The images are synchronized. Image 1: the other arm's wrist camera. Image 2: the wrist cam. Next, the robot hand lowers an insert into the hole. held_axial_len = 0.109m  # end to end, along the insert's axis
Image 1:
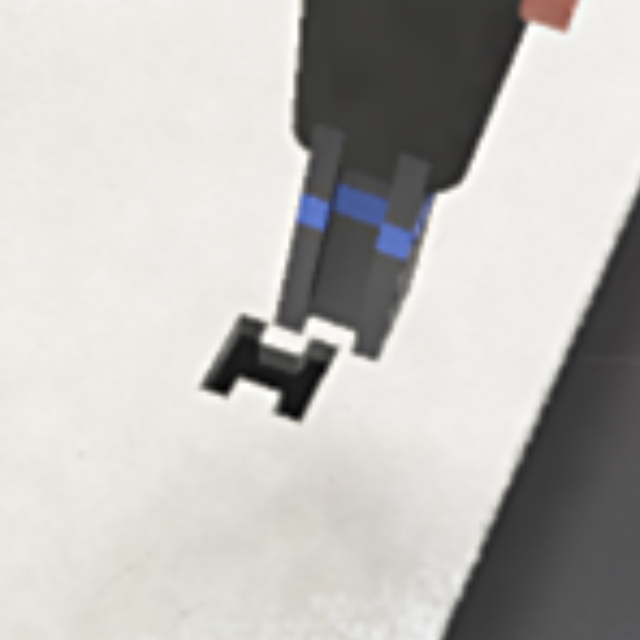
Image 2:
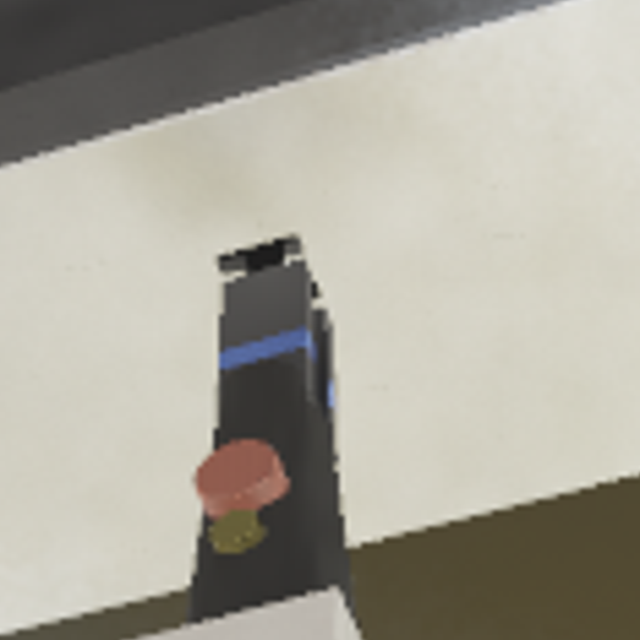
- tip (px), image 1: (342, 308)
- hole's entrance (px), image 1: (270, 367)
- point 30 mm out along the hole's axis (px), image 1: (293, 55)
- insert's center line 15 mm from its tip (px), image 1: (380, 151)
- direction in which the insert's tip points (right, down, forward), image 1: [-0.16, 0.65, 0.75]
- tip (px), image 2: (277, 302)
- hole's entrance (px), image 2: (268, 277)
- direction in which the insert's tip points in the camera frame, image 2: [0.00, -0.67, 0.74]
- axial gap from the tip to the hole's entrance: 1.09 cm
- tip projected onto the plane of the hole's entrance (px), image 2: (271, 225)
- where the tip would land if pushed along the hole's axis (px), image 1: (331, 411)
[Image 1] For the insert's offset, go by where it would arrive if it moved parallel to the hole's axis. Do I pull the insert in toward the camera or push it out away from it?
Push it out away from the camera, 3.5 mm.
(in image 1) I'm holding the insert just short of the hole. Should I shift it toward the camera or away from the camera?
I should shift it away from the camera.
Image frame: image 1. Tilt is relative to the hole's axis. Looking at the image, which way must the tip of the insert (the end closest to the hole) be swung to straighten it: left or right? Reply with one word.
right
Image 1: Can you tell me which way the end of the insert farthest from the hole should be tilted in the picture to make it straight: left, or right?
Left
